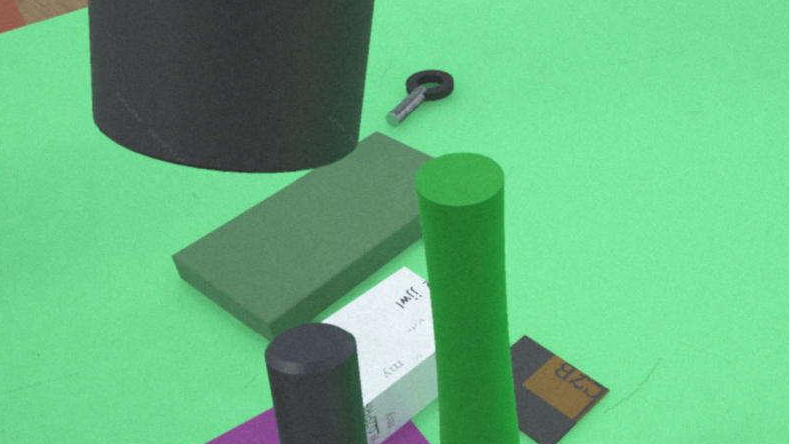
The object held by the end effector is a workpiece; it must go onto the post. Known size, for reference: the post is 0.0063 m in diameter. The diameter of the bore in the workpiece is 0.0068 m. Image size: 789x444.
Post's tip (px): (309, 341)
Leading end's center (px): (232, 129)
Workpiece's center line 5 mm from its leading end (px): (236, 39)
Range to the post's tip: 5.5 cm
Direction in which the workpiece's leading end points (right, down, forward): [-0.19, 0.88, 0.43]
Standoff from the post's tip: 16.3 mm
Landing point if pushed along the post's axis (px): (274, 368)
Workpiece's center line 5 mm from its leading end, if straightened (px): (217, 38)
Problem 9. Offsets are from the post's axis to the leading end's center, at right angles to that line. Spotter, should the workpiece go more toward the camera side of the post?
No
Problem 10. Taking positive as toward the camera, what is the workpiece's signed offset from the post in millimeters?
+2.6 mm
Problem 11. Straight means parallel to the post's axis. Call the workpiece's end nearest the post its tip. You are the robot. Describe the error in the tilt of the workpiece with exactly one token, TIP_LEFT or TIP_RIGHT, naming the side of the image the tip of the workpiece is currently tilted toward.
TIP_LEFT
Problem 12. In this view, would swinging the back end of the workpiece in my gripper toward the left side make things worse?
No
